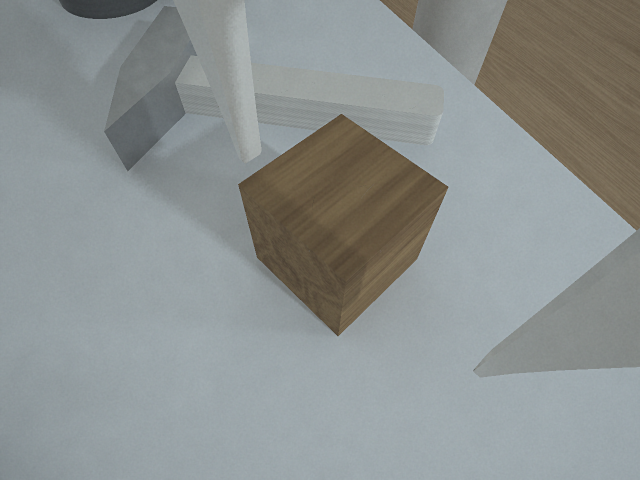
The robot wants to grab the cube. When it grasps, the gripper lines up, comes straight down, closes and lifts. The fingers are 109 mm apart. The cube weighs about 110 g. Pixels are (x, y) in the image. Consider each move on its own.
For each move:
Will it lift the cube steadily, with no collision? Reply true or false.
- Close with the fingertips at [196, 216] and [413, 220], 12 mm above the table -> false
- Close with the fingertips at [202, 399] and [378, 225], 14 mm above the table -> false
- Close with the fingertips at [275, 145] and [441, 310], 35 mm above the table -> true
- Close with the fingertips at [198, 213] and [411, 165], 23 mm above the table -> false
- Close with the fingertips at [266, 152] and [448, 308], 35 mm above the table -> true
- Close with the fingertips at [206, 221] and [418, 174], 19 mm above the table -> false
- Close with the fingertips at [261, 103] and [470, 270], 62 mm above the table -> false
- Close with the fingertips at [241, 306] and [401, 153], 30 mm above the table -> true
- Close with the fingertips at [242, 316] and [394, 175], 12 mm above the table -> true
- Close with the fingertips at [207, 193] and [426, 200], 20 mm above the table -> false
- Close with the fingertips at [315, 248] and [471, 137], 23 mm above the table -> false
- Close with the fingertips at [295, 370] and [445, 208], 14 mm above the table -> true
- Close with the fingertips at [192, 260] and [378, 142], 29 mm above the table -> true
